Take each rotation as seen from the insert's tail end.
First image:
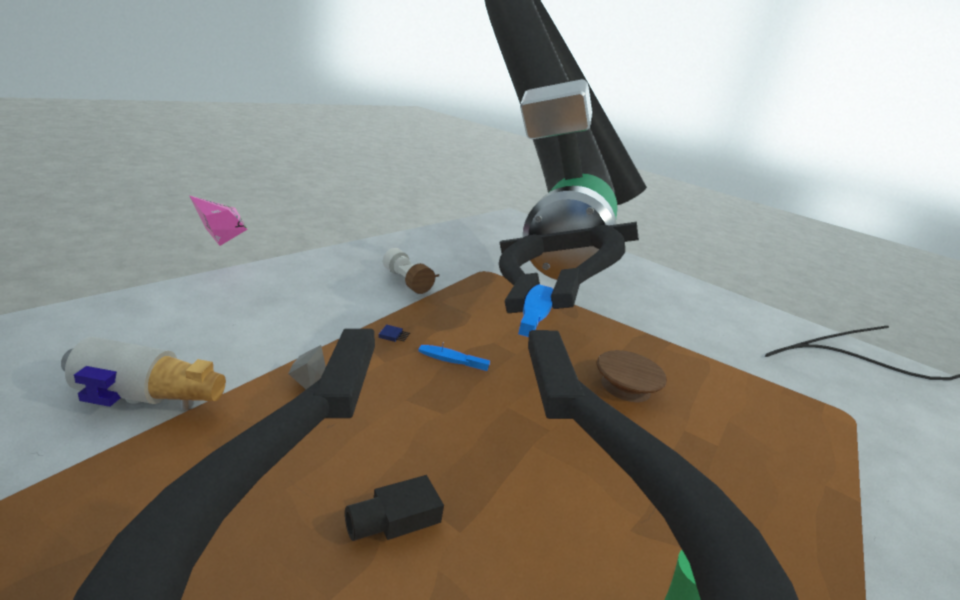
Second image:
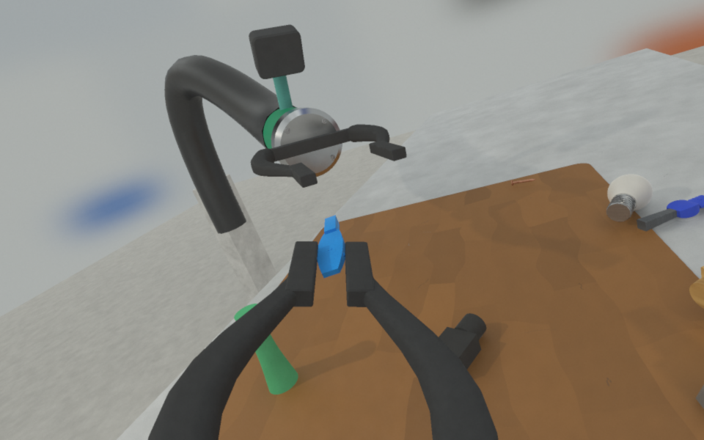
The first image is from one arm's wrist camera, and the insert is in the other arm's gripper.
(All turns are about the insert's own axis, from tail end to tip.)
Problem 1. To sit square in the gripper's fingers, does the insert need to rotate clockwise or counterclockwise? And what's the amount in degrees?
22° clockwise
